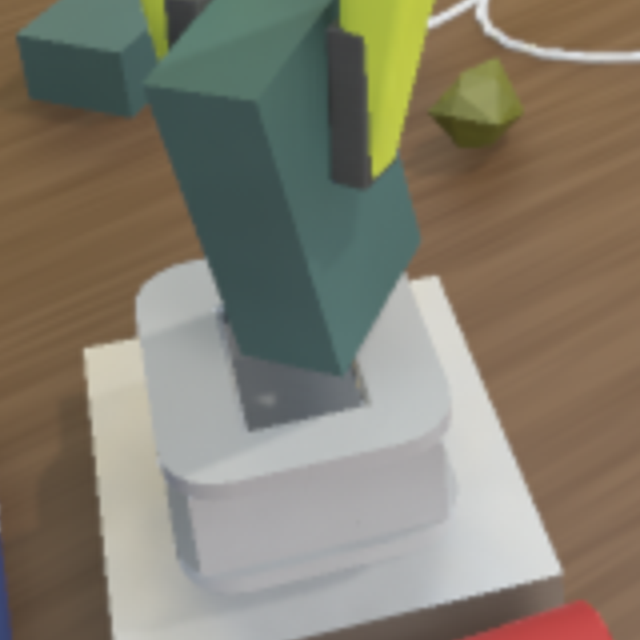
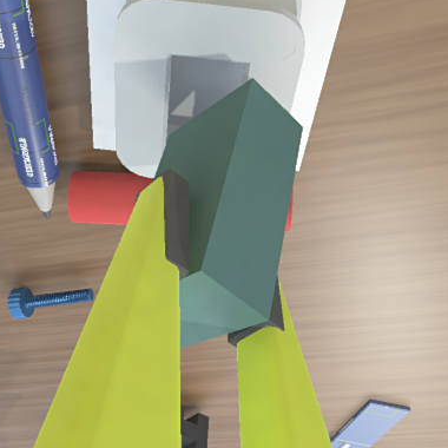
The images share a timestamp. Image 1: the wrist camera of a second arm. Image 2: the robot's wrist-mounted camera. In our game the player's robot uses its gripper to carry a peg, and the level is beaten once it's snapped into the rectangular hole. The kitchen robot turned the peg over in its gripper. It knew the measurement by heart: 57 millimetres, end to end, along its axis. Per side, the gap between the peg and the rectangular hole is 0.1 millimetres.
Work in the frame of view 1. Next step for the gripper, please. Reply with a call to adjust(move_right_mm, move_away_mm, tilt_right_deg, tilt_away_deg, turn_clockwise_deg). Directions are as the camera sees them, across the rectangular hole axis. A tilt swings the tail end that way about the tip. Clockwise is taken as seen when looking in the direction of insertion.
adjust(-8.5, -2.4, 8, 6, -39)
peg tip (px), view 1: (333, 296)
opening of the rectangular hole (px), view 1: (289, 353)
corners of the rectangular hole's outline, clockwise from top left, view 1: (220, 308), (327, 286), (364, 402), (246, 428)
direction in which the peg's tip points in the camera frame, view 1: [0.17, 0.79, 0.59]
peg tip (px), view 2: (234, 130)
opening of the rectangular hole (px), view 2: (202, 111)
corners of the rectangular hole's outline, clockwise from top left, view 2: (170, 57), (245, 65), (230, 158), (164, 151)
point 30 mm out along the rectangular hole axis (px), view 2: (194, 186)
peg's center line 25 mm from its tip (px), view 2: (214, 201)
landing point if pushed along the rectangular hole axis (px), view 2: (235, 110)
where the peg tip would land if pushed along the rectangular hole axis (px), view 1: (338, 337)
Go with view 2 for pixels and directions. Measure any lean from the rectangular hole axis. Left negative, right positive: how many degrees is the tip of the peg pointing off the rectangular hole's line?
9°
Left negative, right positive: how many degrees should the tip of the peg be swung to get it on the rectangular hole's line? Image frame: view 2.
-9°
